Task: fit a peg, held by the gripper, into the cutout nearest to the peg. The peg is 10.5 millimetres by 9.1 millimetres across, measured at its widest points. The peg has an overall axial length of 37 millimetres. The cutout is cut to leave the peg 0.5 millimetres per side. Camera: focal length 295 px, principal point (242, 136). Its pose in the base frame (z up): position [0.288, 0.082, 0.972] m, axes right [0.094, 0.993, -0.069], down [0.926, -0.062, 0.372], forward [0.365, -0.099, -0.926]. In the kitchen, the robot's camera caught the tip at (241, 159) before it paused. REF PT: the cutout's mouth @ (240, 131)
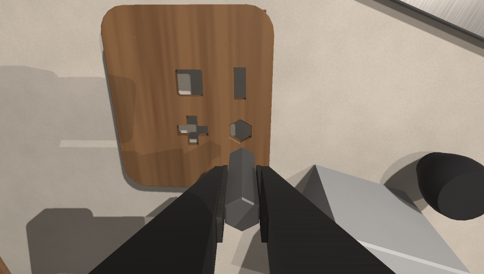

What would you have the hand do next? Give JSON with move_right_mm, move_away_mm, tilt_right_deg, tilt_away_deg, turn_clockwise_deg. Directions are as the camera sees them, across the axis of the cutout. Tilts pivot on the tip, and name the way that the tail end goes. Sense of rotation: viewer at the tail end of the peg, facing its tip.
{"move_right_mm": -2.9, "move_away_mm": 0.5, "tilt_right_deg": -3, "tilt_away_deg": 4, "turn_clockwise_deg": 0}
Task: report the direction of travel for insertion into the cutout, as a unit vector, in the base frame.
[0.00, 0.00, -1.00]
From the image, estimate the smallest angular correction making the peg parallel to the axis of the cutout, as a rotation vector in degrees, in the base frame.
[4, 3, 0]
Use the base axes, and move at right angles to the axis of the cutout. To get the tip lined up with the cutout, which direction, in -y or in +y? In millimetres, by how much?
2.9 mm -y
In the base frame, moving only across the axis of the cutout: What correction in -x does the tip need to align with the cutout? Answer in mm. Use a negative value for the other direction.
0.3
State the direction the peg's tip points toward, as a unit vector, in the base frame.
[0.05, -0.07, -1.00]
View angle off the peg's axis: 23 degrees
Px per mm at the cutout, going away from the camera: 2.0
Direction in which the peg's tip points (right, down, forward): [0.00, -0.32, 0.95]
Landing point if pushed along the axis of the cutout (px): (246, 132)
